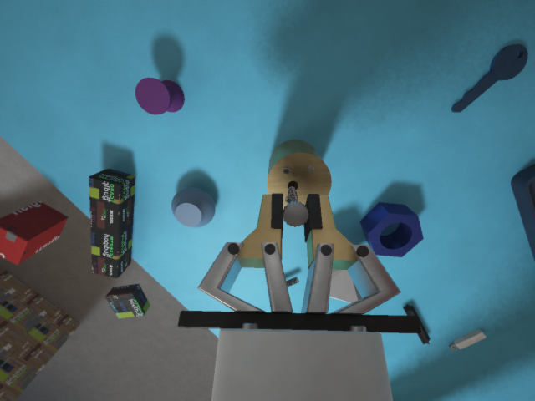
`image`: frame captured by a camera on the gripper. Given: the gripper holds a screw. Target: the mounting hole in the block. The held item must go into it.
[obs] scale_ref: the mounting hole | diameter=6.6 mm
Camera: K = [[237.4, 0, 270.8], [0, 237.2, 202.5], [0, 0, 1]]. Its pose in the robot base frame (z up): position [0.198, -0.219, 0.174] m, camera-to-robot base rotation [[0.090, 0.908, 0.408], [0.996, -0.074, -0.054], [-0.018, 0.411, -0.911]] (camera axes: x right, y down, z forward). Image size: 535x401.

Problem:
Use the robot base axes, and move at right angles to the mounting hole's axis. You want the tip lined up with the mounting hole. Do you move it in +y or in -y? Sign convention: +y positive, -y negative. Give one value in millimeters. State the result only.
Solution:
1
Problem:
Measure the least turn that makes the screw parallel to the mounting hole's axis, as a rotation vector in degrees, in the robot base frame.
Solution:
[0, 0, 0]
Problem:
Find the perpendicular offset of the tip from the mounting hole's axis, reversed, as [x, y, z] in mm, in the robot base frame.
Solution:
[0.1, 1.1, 0.0]
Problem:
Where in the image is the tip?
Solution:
(291, 190)
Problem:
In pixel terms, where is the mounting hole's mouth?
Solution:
(292, 186)
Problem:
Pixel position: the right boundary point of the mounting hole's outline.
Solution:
(298, 185)
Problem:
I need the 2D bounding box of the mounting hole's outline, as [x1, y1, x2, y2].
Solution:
[287, 181, 298, 191]
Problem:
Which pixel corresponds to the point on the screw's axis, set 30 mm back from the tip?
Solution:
(295, 213)
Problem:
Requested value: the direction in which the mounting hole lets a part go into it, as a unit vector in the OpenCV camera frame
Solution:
[0.02, -0.41, 0.91]
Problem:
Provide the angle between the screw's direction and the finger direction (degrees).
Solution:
37°
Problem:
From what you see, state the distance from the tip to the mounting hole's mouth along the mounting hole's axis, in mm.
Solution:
7 mm
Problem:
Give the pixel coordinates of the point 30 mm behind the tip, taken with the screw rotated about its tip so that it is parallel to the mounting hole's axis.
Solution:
(295, 213)
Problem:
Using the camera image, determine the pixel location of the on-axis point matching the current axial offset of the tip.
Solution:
(293, 190)
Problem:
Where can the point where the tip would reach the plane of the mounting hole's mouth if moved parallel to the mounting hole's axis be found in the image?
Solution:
(291, 186)
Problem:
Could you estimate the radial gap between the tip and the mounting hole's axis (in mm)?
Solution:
1 mm
